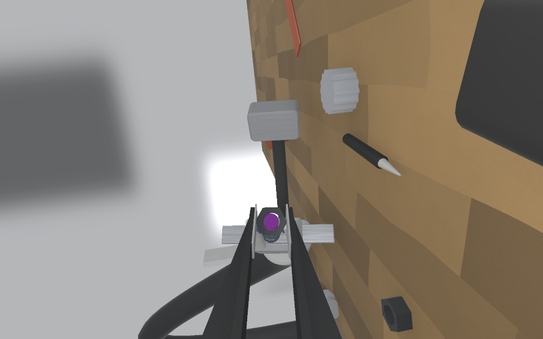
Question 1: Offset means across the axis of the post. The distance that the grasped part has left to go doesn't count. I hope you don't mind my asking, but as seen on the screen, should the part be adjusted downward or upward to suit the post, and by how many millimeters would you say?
Upward, 1.5 mm

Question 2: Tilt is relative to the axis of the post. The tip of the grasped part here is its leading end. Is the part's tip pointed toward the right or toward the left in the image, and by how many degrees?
Toward the right, 6°

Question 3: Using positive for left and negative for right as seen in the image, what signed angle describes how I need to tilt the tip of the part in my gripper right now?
6°
